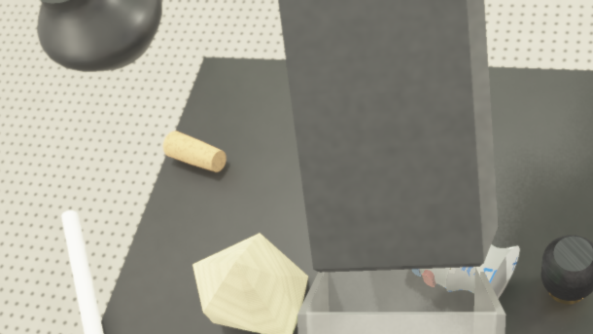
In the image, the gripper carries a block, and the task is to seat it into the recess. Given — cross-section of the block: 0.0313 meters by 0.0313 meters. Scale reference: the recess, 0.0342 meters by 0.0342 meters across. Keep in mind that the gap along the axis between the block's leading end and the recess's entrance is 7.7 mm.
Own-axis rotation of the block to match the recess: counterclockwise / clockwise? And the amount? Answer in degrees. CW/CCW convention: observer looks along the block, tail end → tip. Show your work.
Across its tip, its midline runs from [344, 253] to [487, 247]
Matched to the recess, that would run from [340, 257] to [487, 243]
So it's rolled about 13° clockwise
=> Counterclockwise, 13 deg

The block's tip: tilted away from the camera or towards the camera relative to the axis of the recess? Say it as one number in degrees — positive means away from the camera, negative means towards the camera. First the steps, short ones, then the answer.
If it were straight, the block would be seen about 77° from end-on
It's seen about 77° from end-on
Its tail end leans 77 - 77 = 0°
=> 0

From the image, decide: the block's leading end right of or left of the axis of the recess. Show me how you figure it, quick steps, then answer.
Tip at [413, 250], recess at [401, 285]
Gap along the axis ≈ 7.7 mm
Pushed straight in, it lands at [413, 287]
Its miss has a component of 12.3 px right
Scale that way ≈ 4.88 px/mm
Offset = 12.3 / 4.88 = 2.5 mm
=> Right

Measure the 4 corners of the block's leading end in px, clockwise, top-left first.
[319, 272], [363, 237], [493, 231], [479, 266]

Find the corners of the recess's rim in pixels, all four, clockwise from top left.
[327, 265], [475, 265], [496, 311], [306, 311]

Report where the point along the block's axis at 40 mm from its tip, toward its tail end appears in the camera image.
[394, 41]

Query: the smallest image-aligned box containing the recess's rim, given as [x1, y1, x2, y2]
[306, 265, 496, 311]

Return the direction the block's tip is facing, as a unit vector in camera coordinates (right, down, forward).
[0.09, 0.97, 0.24]

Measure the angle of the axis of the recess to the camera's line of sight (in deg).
74 deg

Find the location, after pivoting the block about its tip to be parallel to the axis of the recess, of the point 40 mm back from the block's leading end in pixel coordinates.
[414, 40]
